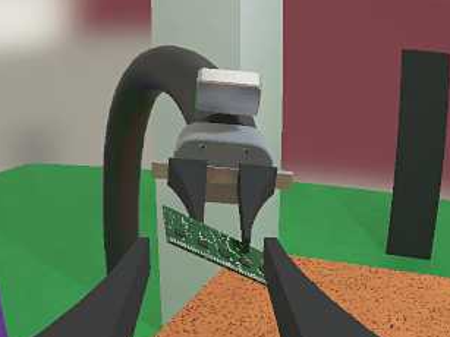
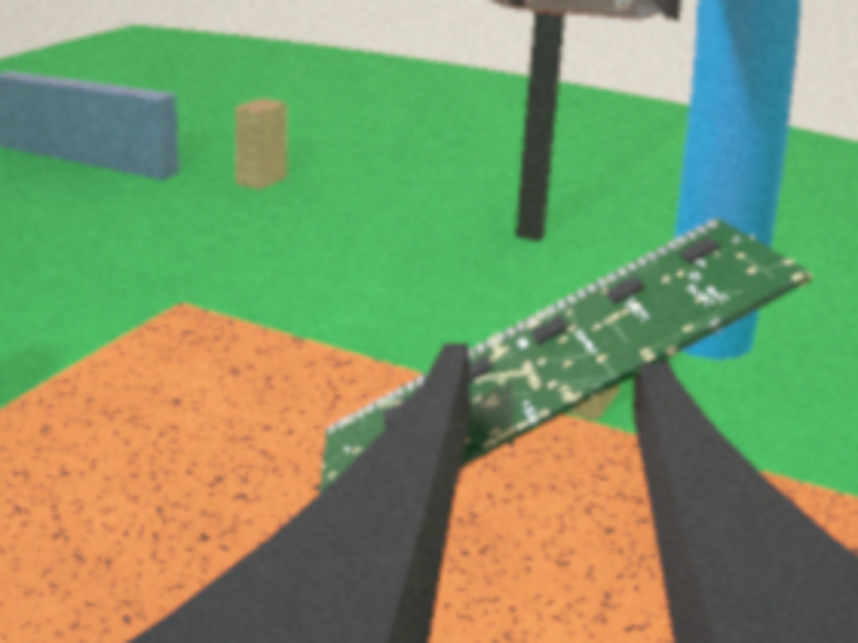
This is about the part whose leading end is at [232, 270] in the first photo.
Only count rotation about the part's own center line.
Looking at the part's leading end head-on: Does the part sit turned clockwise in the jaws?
Yes

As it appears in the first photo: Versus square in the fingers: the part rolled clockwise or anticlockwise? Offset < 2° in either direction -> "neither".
Clockwise

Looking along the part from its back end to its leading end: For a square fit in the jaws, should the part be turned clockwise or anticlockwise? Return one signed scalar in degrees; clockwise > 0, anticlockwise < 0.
27
